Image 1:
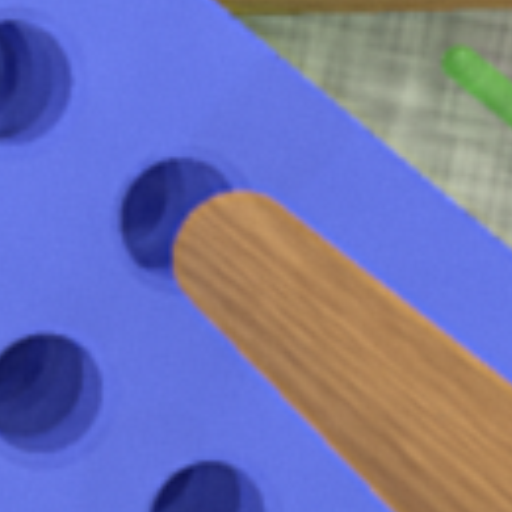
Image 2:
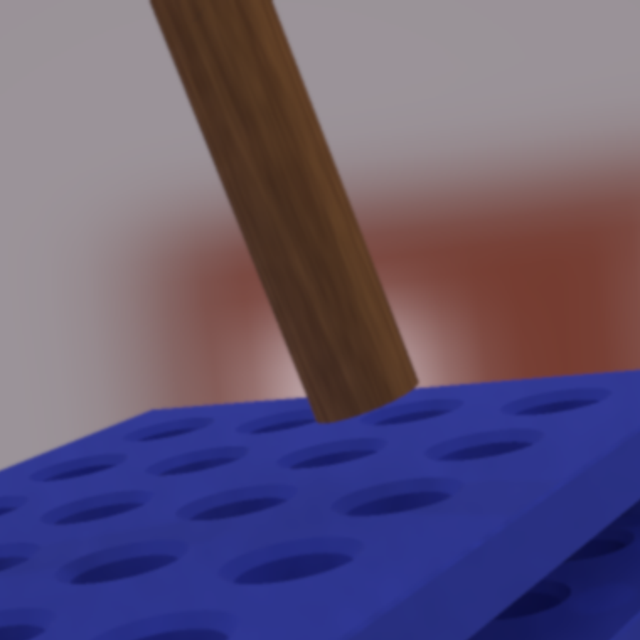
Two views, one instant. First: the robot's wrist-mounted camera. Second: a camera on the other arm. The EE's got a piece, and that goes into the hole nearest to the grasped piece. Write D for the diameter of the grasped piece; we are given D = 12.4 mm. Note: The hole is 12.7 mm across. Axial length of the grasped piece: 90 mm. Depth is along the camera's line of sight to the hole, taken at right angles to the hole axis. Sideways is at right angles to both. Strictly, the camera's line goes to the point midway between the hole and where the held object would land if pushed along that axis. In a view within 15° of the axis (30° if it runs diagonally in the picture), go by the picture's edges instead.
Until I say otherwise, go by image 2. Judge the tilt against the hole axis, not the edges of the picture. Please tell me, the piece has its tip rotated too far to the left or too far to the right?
Too far to the right.
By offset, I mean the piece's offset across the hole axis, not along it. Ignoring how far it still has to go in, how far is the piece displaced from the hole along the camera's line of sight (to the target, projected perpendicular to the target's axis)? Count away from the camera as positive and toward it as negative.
-0.9 mm
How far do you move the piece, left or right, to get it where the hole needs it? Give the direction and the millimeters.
1.4 mm right
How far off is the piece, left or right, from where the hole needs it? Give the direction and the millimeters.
1.4 mm left
